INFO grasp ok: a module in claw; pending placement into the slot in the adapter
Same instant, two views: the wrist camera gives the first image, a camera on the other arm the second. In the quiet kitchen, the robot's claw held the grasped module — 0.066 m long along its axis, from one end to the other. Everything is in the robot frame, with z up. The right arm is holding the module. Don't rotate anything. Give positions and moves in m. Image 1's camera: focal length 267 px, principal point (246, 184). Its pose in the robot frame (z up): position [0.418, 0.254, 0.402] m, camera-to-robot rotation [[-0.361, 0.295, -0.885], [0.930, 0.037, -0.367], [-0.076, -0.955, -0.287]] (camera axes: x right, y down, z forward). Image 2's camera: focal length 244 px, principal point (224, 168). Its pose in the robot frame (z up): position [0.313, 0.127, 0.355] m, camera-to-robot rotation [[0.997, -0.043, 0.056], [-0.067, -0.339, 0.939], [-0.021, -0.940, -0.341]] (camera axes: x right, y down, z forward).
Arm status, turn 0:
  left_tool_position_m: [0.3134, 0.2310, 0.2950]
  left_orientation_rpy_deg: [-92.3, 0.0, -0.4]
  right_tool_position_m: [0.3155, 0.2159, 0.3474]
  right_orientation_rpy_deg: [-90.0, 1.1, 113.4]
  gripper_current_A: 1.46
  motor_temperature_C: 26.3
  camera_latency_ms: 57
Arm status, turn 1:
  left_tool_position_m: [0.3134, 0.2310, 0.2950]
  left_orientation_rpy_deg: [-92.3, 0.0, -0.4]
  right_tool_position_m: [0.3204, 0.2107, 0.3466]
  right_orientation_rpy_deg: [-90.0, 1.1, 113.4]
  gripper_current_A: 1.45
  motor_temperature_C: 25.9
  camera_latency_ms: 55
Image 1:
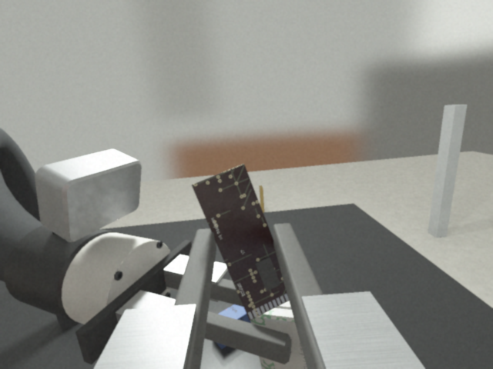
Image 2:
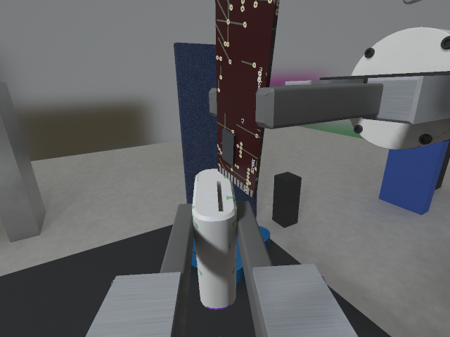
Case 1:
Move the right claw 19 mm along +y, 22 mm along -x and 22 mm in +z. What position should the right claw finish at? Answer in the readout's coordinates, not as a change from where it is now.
[0.2984, 0.2297, 0.3686]
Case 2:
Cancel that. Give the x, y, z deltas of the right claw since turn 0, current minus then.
[0.0049, -0.0052, -0.0008]
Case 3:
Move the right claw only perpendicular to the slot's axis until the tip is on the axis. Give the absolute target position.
[0.3134, 0.2105, 0.3466]
